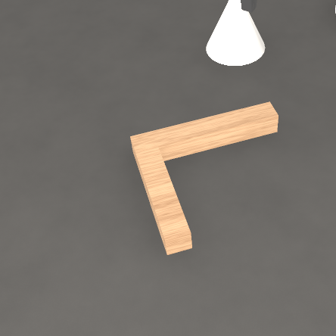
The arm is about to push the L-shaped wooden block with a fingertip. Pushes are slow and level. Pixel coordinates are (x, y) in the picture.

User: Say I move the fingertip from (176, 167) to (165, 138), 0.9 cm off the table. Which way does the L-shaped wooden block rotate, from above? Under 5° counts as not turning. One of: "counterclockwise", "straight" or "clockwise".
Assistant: clockwise
